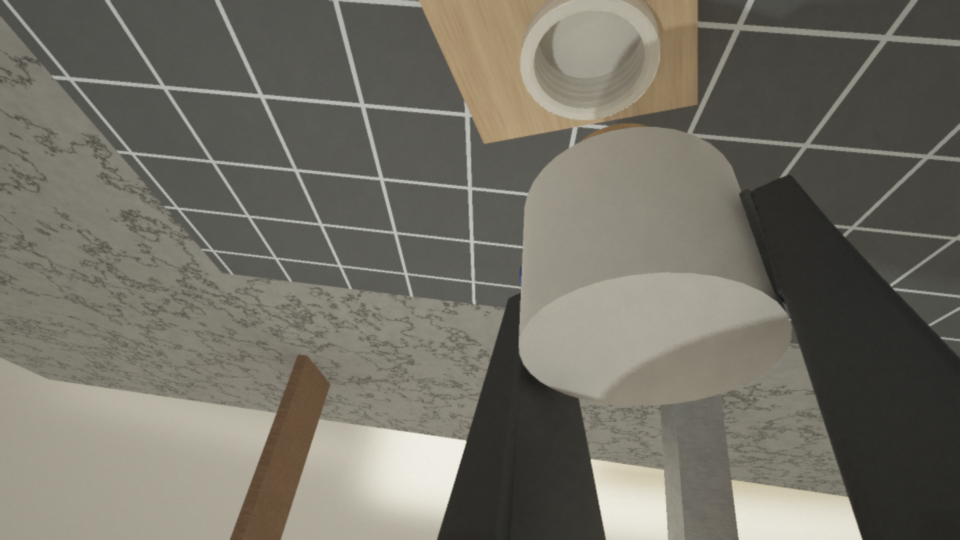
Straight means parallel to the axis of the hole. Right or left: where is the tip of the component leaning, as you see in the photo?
left
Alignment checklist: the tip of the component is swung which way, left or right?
left
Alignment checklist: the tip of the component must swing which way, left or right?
right
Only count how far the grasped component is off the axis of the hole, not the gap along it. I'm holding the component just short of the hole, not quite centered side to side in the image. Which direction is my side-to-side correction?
Leftward.
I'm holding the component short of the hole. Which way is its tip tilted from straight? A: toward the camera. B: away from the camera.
B
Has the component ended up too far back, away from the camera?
Yes
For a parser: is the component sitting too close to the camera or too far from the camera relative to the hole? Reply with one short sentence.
It is too far from the camera.
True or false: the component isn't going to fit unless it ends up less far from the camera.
True
